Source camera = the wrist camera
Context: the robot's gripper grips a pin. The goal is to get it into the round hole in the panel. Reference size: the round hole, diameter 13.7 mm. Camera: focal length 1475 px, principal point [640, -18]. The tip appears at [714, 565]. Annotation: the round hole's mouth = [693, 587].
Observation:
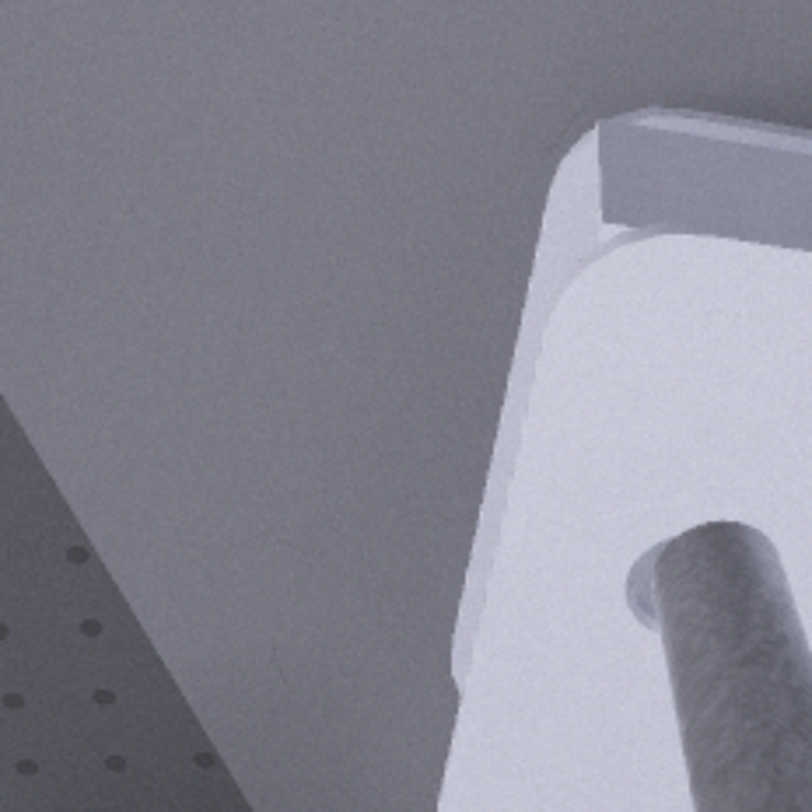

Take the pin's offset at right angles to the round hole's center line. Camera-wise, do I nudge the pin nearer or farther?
farther
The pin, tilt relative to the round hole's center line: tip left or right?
left
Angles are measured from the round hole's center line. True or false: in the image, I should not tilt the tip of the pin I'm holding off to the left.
True
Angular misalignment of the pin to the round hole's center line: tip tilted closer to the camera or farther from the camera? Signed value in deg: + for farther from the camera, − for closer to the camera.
+5
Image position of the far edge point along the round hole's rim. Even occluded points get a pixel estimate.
[698, 634]
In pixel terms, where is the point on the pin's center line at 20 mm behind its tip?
[758, 738]
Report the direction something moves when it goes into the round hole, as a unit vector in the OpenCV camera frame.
[-0.05, -0.36, 0.93]
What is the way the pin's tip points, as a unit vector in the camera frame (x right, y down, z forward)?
[-0.12, -0.27, 0.96]
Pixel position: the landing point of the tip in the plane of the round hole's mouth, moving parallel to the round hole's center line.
[690, 371]
